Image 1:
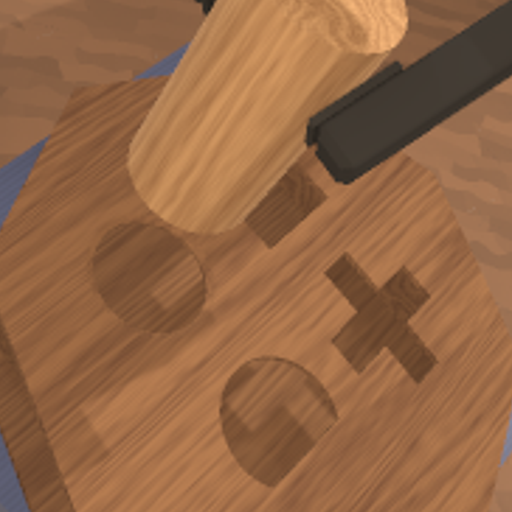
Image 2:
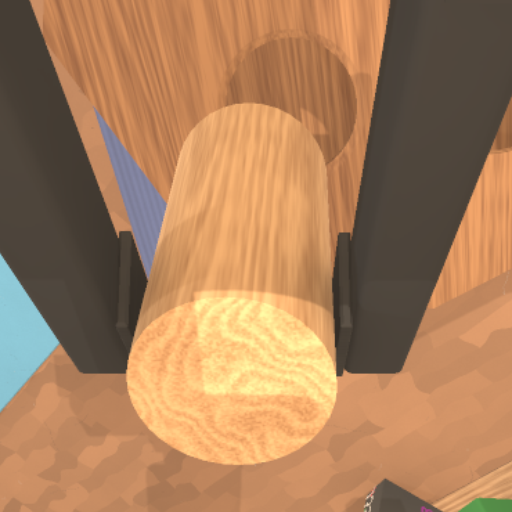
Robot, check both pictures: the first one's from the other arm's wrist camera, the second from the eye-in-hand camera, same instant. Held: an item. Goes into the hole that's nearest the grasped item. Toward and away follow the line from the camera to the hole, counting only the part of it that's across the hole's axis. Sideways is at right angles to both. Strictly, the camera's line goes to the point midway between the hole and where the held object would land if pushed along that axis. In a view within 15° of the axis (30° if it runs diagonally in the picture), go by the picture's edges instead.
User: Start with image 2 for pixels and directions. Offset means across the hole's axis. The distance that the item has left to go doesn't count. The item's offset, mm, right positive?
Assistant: -8 mm
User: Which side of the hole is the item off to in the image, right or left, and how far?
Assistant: Left, 8 mm
